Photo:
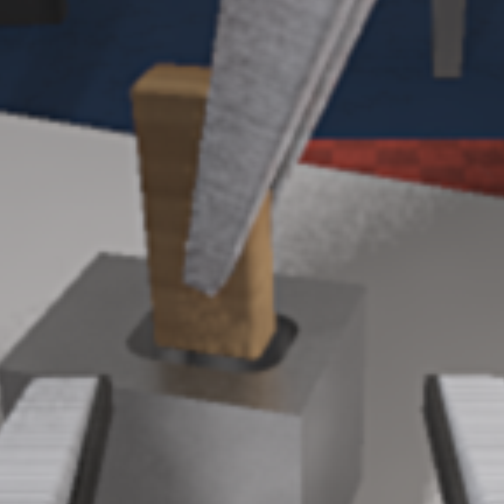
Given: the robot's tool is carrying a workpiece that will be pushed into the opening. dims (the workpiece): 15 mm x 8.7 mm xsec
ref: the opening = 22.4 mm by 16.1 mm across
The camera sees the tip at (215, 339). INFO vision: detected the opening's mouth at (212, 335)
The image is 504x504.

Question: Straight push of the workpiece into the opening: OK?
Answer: Yes. It's lined up and straight, so guide it straight in.
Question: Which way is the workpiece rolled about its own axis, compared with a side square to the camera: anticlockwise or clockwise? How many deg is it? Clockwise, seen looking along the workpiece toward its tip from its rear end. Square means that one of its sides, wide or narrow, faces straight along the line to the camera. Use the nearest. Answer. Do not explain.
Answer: 21° clockwise
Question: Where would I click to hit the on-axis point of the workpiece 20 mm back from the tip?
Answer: (206, 204)
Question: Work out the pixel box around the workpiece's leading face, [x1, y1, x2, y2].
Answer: [157, 319, 271, 360]
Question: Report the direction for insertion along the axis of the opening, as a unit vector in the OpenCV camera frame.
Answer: [0.04, 0.82, 0.57]
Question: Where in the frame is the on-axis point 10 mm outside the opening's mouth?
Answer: (208, 270)
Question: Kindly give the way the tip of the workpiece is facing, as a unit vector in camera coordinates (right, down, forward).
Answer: [0.04, 0.82, 0.57]
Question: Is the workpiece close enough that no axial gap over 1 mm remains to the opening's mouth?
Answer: yes
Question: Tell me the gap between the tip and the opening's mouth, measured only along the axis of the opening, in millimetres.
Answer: 0
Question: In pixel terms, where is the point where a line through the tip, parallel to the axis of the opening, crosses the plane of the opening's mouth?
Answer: (215, 340)
